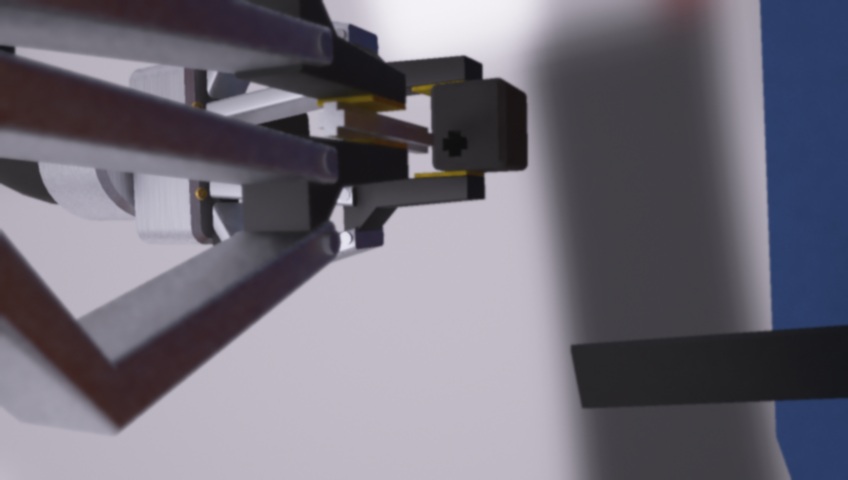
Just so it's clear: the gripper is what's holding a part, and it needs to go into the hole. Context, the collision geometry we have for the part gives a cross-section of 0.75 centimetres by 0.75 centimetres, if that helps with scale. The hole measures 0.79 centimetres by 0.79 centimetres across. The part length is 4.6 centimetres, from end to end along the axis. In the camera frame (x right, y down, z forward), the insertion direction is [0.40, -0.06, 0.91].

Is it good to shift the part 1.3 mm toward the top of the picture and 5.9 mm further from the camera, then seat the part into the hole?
No. That move goes the wrong way. Swing the part's back end 4° nearer to the camera, pivoting on its tip. Move the part 1.3 mm toward the top of the picture and 5.9 mm nearer to the camera. Then push it straight in.
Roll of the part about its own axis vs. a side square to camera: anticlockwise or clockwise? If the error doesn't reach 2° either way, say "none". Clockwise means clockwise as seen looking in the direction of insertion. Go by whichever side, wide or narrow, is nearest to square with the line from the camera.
Anticlockwise
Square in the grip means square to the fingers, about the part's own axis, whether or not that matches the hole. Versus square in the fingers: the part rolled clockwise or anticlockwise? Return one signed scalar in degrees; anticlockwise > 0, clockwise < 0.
-1
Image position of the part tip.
(423, 141)
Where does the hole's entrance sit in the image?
(454, 143)
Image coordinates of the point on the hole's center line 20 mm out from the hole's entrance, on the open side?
(428, 137)
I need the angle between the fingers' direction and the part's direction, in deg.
7°
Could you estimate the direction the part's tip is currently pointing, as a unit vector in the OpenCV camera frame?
[0.46, -0.03, 0.89]
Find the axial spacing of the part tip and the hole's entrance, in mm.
10.3 mm
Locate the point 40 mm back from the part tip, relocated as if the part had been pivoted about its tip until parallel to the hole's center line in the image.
(353, 126)
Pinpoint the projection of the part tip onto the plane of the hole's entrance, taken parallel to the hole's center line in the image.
(436, 143)
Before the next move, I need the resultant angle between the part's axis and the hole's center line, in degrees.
4°
